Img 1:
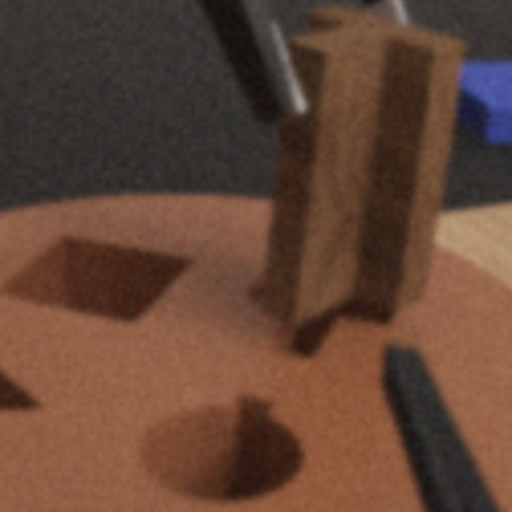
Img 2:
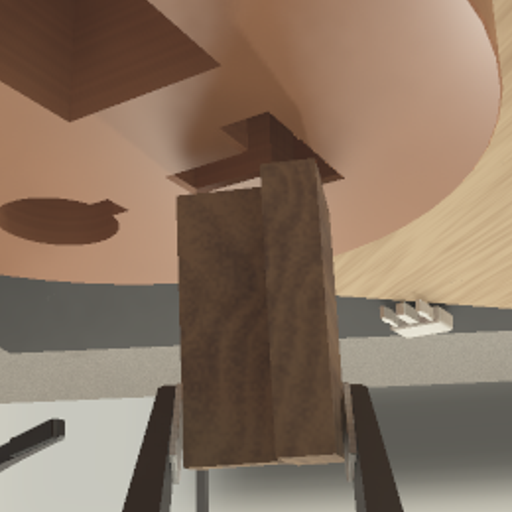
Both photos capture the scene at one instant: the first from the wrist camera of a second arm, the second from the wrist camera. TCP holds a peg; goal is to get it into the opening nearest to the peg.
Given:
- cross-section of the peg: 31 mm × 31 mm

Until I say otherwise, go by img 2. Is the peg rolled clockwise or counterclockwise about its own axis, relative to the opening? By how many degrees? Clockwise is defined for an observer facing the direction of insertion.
clockwise, 21°
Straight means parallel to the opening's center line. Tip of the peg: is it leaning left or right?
Left.
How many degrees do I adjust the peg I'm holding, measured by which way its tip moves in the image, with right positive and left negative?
2°
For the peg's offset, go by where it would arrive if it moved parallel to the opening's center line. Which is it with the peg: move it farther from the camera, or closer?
Move it closer to the camera, 2 mm.
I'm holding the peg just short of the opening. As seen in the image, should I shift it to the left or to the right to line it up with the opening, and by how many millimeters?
To the left, 2 mm
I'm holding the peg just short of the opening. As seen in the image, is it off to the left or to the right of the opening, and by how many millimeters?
To the right, 2 mm
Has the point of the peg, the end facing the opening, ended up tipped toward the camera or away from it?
Toward the camera
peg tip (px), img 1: (323, 294)
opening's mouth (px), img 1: (310, 318)
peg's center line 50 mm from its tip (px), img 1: (352, 68)
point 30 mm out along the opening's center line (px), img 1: (318, 187)
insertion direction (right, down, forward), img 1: [0.00, 0.91, 0.41]
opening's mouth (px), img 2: (242, 168)
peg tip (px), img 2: (251, 196)
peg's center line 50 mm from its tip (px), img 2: (263, 427)
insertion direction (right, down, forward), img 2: [-0.04, -0.96, 0.27]
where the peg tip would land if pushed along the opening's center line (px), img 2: (251, 171)
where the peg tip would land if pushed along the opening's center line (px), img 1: (322, 318)
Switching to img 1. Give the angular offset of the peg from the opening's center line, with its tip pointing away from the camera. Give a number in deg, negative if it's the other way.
1
